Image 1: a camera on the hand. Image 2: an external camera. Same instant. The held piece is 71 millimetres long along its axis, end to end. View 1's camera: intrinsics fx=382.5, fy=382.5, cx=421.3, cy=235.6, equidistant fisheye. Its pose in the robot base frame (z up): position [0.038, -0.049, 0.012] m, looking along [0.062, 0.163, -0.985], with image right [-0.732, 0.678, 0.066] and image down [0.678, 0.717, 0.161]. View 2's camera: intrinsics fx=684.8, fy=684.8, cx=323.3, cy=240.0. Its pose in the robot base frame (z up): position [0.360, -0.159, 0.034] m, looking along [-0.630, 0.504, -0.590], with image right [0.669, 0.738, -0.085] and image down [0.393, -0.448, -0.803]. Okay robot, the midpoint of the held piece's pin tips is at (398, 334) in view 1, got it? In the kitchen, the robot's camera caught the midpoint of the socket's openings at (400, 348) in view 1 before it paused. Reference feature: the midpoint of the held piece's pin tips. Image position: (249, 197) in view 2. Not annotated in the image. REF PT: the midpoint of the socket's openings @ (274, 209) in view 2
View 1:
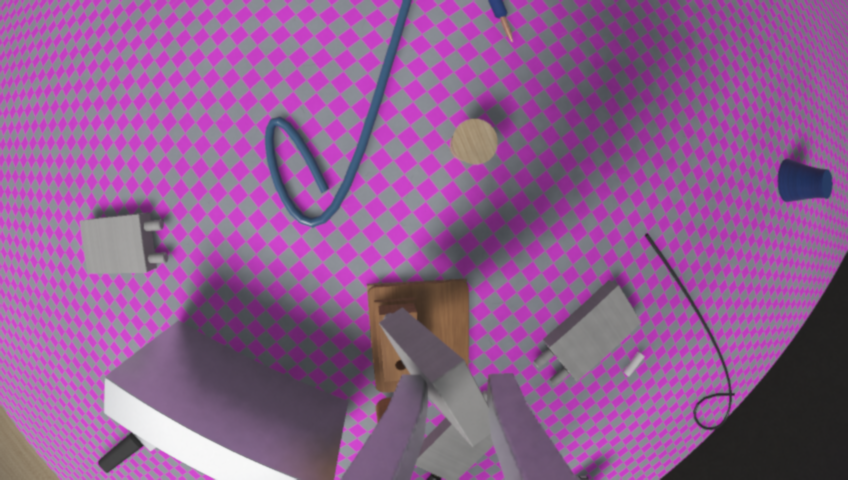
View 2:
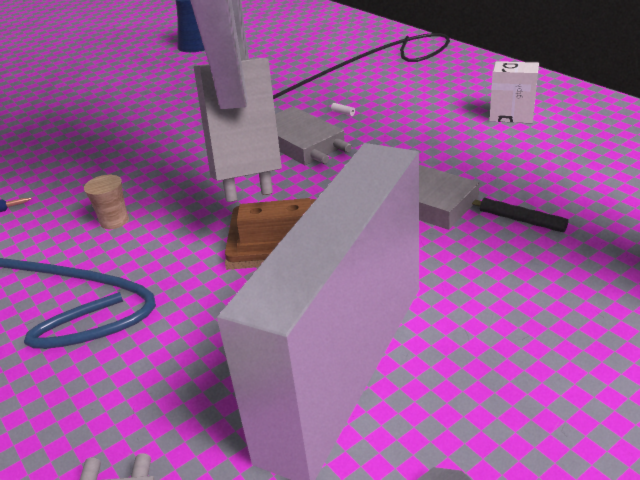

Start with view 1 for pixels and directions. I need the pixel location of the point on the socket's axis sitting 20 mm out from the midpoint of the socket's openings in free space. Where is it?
(403, 366)
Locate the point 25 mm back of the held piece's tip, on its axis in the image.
(417, 354)
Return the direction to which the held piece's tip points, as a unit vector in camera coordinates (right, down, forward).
[-0.38, -0.12, 0.91]
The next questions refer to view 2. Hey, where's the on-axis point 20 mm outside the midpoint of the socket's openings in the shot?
(269, 176)
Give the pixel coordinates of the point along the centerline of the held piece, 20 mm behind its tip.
(244, 160)
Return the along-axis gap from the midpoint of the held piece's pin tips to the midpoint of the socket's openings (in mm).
9 mm
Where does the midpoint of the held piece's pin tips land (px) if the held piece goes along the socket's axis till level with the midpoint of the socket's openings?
(252, 212)
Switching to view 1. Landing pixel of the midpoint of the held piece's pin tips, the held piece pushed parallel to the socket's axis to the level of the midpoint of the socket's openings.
(397, 327)
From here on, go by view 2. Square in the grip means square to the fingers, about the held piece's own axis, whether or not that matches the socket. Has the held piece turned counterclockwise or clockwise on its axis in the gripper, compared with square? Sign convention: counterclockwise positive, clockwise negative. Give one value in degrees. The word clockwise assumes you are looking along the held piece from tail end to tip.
25
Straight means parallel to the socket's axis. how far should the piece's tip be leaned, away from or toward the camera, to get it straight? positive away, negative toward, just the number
+15°
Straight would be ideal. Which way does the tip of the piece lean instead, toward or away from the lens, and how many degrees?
Toward the lens, 15°
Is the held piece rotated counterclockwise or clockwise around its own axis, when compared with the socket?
Counterclockwise
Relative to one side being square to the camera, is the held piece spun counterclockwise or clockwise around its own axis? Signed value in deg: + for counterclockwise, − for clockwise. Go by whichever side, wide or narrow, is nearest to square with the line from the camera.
17
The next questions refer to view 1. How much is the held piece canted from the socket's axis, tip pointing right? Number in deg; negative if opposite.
-15
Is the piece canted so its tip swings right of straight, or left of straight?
Left
